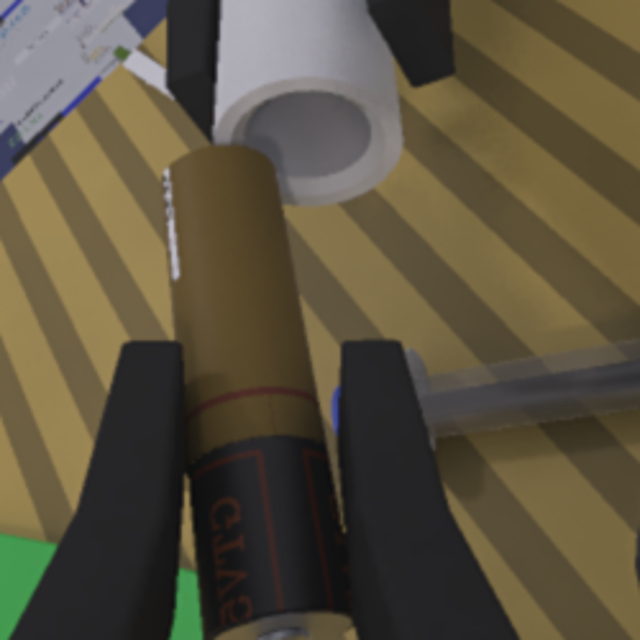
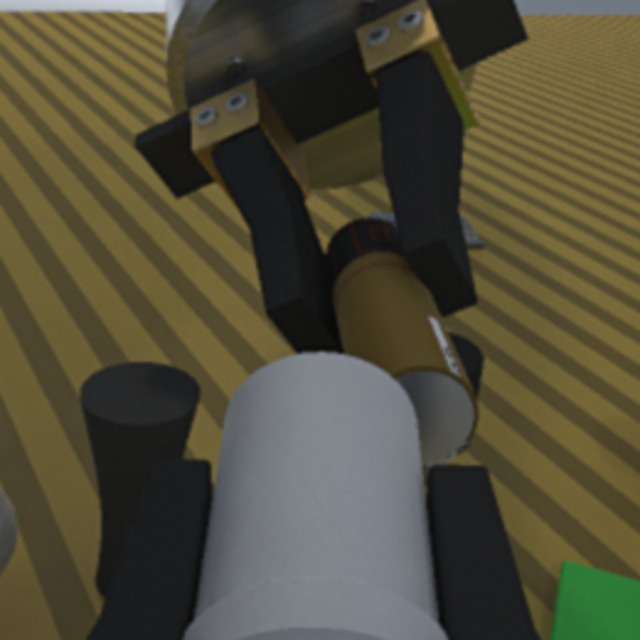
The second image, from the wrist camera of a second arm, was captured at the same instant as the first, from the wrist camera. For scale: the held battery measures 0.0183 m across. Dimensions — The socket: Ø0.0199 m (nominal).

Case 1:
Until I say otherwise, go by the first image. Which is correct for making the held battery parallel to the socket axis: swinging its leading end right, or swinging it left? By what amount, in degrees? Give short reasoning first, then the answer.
Leading end at (218, 178)
50 mm back along its center line: (263, 502)
If it were straight, that would be at (201, 491)
The difference has a component of 61.4 px right
At about 8.12 px/mm, that's 61.4 / 8.12 = 7.6 mm
Its tail end leans asin(7.6 / 50) = 9° that way, so its leading end points left
Answer: Right, 9°
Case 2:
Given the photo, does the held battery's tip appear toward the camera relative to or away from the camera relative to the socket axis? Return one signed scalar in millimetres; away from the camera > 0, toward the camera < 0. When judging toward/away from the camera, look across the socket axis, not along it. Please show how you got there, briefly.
The first image: leading end at (218, 178), socket at (307, 145)
The second image: leading end at (420, 419), socket at (320, 430)
Let g be the gap along the axis, d the offset away from the first image's camera, and s the offset to the right in the first image
s ≈ -13.9 mm
In the first image it looks 4.7 mm out along the axis: 0.73 g + 0.68 d + 0.04 s = 4.7
In the second image it looks 1.9 mm out along the axis: 0.66 g - 0.67 d - 0.35 s = 1.9
Solving: g = 1.6 mm, d = 6.0 mm
Answer: 6.0
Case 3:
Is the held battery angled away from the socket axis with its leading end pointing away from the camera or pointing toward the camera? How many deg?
Toward, 5°
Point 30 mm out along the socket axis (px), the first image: (313, 312)
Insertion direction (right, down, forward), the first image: [0.01, -0.69, 0.73]
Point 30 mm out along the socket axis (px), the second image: (323, 316)
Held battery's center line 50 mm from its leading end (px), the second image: (376, 285)
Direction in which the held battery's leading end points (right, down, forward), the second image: [0.08, 0.35, -0.93]
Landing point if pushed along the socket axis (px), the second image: (421, 426)
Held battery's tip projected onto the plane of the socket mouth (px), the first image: (218, 170)
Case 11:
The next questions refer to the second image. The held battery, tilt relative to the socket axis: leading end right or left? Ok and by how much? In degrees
Right, 6°
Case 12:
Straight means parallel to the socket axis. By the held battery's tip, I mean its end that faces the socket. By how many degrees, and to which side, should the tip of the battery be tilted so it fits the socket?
6° to the left
